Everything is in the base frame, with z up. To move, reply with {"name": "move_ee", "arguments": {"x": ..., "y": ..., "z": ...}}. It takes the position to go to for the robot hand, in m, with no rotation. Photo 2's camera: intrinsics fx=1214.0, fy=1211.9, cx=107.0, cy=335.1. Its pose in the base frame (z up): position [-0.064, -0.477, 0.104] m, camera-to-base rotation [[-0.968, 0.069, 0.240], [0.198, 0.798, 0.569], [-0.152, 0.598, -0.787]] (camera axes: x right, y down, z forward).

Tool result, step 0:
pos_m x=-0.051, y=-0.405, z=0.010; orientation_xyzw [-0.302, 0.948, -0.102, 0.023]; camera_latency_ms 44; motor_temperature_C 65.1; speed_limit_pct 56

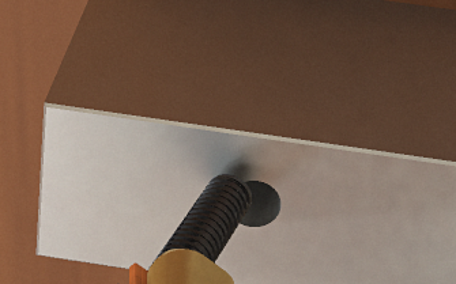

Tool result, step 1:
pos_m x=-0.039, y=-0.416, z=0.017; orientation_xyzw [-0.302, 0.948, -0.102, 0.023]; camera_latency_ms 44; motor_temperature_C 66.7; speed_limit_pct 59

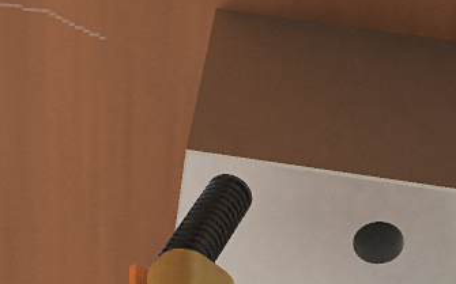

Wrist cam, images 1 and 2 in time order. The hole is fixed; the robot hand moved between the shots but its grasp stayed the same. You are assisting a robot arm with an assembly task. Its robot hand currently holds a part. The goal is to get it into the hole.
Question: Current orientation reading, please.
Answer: [-0.302, 0.948, -0.102, 0.023]
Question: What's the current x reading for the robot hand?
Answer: -0.039
